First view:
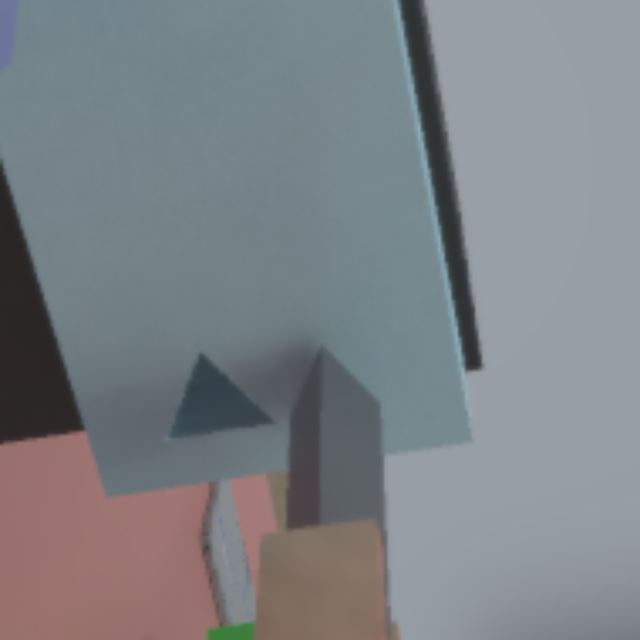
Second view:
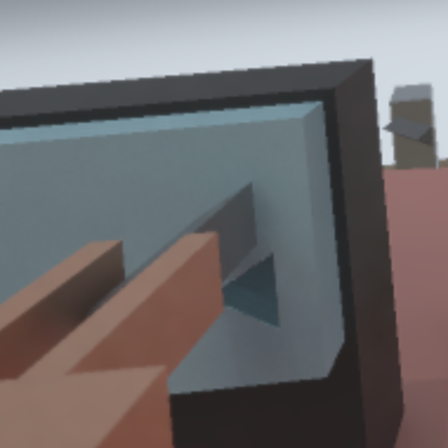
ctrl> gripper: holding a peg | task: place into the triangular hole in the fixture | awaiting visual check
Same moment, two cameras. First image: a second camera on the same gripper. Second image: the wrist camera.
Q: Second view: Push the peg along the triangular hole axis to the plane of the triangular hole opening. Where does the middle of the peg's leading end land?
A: [238, 211]

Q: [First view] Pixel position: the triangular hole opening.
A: [214, 405]

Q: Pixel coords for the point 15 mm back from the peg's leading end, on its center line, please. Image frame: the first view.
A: [330, 477]

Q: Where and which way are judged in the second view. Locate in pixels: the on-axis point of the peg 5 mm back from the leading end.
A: [227, 222]

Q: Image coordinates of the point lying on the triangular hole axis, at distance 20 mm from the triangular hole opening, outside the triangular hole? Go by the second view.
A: [216, 341]

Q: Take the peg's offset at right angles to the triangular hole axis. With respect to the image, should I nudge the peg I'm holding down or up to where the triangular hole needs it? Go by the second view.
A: down

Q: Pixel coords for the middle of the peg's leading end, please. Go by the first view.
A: [330, 386]

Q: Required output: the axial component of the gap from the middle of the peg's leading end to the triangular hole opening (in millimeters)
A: 1

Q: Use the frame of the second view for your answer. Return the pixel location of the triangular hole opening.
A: [253, 293]

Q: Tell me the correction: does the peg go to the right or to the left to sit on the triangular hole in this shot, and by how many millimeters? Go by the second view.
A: To the right, 2 millimeters

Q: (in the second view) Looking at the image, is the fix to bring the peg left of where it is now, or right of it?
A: The fix is to bring it right.

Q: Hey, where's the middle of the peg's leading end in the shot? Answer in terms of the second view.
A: [236, 213]

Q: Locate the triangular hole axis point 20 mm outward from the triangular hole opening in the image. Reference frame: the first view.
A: [199, 531]

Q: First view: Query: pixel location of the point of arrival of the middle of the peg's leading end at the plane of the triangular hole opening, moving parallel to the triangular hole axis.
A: [330, 378]

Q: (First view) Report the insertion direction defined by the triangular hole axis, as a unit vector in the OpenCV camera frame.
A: [0.00, -0.45, 0.89]
